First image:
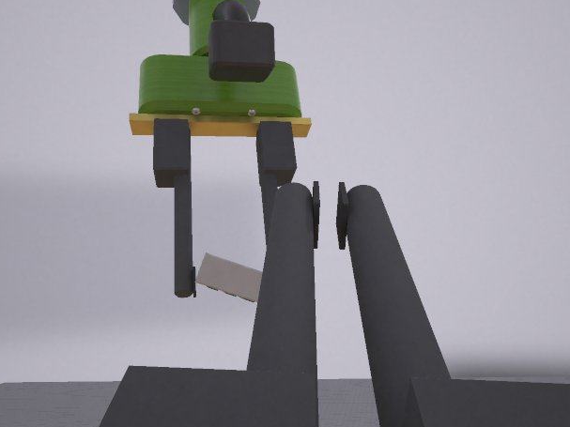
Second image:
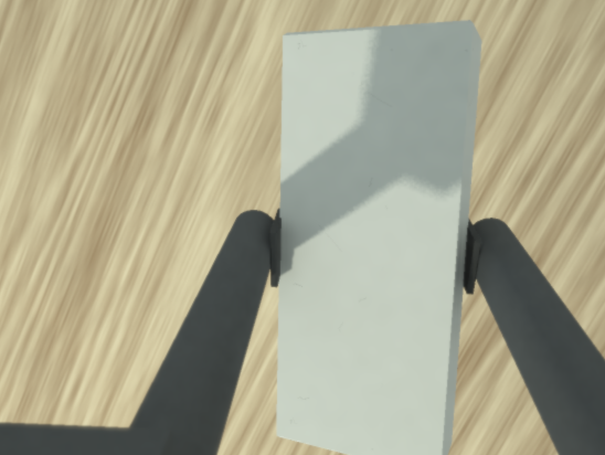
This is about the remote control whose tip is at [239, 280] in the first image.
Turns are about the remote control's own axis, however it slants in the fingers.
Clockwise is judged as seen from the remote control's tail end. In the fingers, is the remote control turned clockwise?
No

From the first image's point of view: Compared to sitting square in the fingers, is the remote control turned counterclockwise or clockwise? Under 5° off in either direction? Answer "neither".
Clockwise

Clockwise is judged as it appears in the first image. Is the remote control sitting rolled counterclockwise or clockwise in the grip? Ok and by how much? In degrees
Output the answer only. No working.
Clockwise, 21°

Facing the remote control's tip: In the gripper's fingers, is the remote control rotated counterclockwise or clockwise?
Clockwise
